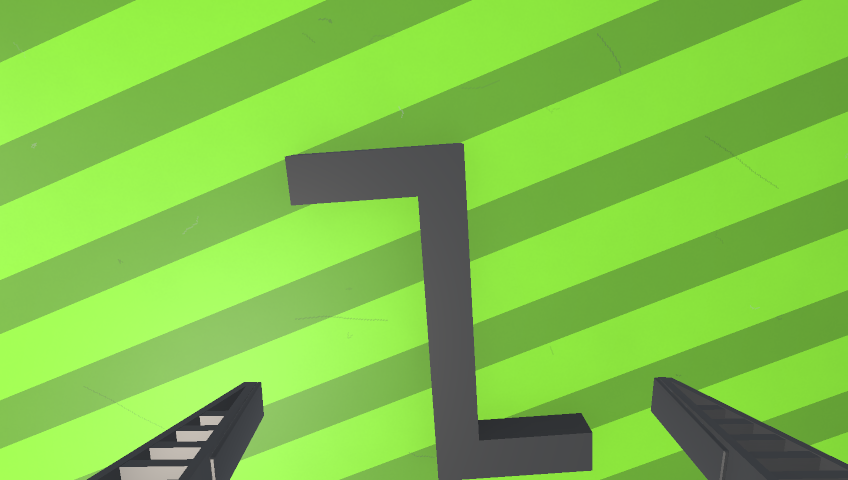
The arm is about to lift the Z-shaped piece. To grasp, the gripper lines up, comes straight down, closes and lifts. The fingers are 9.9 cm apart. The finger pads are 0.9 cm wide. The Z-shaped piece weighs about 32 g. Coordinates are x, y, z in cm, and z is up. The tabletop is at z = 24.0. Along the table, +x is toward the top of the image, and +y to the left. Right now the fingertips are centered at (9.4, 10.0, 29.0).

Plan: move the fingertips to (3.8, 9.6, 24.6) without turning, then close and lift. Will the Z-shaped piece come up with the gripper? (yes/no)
no

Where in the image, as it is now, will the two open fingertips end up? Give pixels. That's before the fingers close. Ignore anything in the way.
(323, 473) and (594, 470)
